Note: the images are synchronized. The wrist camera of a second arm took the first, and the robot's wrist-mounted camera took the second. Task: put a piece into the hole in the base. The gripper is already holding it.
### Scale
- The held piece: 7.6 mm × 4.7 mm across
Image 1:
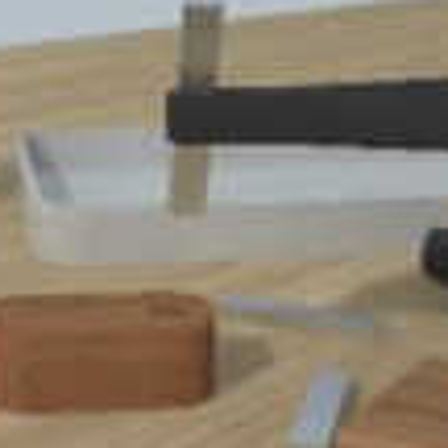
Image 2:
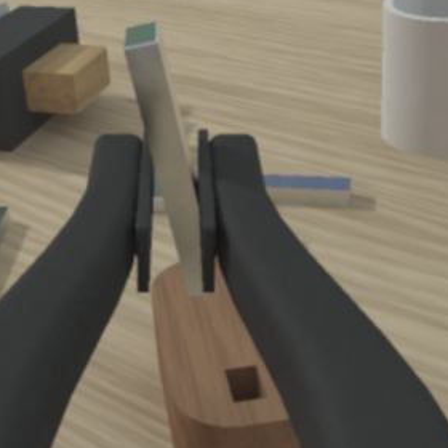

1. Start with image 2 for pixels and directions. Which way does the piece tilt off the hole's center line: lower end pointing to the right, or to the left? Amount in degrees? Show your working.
Lower end at (203, 280)
30 mm back along its center line: (161, 116)
If it were straight, that would be at (190, 106)
The difference has a component of 28.6 px to the left
At about 6.93 px/mm, that's 28.6 / 6.93 = 4.1 mm
Its upper end leans asin(4.1 / 30) = 8° that way, so its lower end points to the right
=> right, 8 deg
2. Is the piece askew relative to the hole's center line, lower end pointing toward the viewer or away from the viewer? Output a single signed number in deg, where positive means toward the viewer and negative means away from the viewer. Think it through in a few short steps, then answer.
If it were straight, the piece would be seen about 56° from end-on
It's seen about 53° from end-on
Its upper end leans 56 - 53 = 3° toward the viewer, so its lower end points away from the viewer
=> -3
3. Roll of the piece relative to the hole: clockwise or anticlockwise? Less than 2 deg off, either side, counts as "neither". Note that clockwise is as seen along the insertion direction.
clockwise
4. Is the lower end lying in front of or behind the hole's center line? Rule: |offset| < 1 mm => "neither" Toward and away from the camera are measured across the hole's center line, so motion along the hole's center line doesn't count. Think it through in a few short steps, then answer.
Image 2: lower end at (203, 280), hole at (245, 383)
Image 1: lower end at (186, 211), hole at (169, 311)
Let g be the gap along the axis, d the offset away from image 2's camera, and s the offset to the right in image 2
s ≈ -5.7 mm
In image 2 it looks 15.9 mm out along the axis: 0.77 g + 0.64 d + 0.01 s = 15.9
In image 1 it looks 3.3 mm across the axis (right is positive): -1.0 d + 0.01 s = 3.3
Solving: g = 23.5 mm, d = -3.4 mm
=> in front
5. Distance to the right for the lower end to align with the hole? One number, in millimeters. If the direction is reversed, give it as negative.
+5.7
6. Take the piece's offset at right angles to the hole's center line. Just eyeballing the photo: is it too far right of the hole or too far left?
It's too far left.
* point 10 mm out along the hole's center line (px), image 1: (170, 267)
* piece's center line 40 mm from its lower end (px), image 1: (202, 17)
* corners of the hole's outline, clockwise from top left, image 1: (148, 308), (187, 306), (191, 314), (151, 316)
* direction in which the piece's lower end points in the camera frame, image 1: [-0.06, 0.86, 0.50]
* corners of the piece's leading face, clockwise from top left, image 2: (188, 269), (217, 263), (219, 293), (189, 298)
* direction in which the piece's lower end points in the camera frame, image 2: [0.21, 0.86, 0.46]
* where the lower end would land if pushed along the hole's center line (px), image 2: (212, 398)
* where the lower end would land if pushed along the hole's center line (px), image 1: (185, 319)
